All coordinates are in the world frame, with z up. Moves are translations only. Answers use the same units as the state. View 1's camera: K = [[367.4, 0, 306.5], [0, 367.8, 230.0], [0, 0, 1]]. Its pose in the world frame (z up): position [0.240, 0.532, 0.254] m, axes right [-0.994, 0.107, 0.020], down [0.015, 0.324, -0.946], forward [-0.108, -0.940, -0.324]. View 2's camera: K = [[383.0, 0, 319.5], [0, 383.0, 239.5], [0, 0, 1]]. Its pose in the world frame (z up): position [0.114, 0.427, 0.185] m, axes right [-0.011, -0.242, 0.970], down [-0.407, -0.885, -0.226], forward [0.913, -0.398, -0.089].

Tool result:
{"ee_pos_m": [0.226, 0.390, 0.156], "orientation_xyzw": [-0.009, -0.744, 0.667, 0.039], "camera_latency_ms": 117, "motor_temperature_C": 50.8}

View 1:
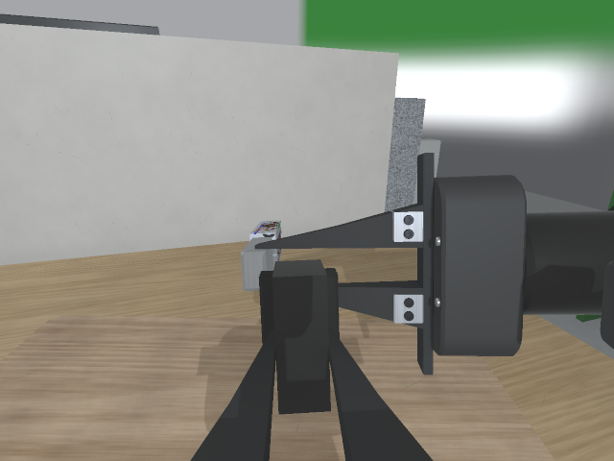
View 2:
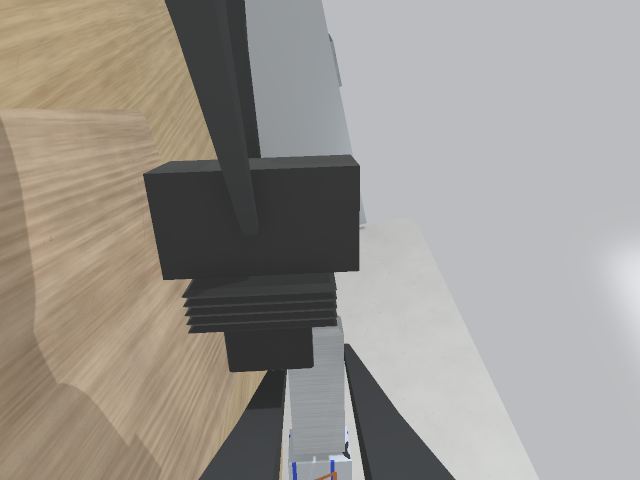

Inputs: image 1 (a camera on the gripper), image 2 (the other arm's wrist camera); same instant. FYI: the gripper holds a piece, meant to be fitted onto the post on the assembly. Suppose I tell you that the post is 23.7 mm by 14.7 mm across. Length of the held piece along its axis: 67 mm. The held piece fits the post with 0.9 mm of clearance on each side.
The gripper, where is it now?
[0.226, 0.390, 0.156]
